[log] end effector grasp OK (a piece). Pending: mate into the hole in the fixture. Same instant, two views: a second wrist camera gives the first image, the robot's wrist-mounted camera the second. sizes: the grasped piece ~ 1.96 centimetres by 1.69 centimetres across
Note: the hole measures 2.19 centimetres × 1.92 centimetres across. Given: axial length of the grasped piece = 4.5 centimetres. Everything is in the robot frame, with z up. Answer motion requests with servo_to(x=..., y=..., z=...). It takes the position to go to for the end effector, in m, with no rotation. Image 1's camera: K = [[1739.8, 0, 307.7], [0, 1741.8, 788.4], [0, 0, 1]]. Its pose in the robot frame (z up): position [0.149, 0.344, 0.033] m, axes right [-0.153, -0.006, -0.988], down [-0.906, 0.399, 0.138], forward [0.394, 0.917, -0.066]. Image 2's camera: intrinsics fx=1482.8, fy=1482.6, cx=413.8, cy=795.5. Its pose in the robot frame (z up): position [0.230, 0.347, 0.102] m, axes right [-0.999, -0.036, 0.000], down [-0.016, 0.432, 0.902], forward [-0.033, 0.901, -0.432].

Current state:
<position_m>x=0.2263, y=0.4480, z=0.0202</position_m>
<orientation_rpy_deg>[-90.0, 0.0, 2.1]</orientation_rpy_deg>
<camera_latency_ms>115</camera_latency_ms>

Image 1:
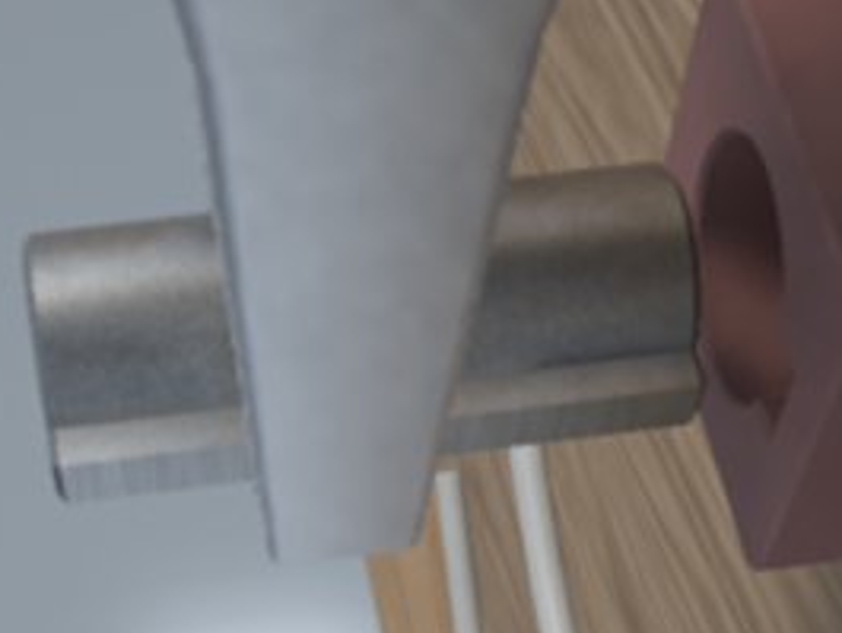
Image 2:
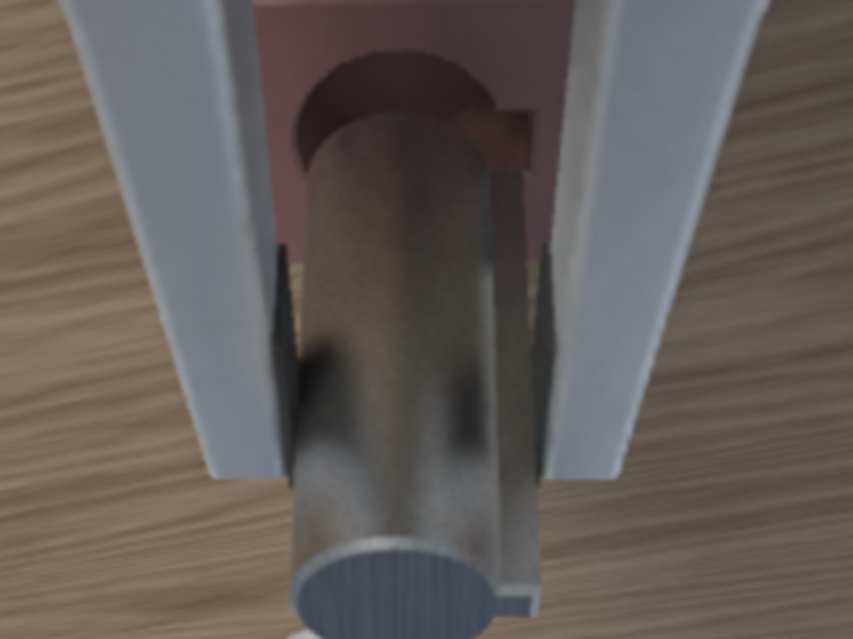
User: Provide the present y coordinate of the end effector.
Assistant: 0.4480
